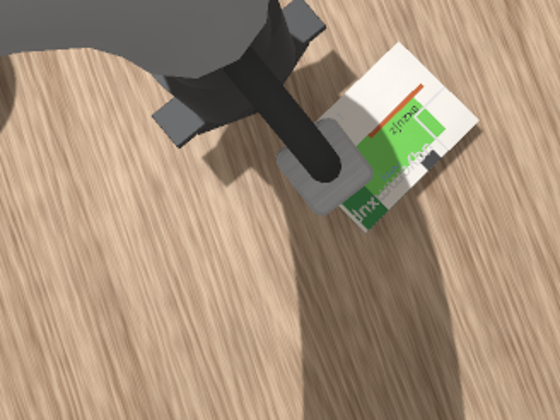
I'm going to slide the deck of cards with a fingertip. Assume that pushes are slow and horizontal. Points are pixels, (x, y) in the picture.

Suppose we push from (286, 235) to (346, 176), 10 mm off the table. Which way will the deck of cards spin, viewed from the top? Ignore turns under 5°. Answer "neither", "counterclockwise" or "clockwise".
neither
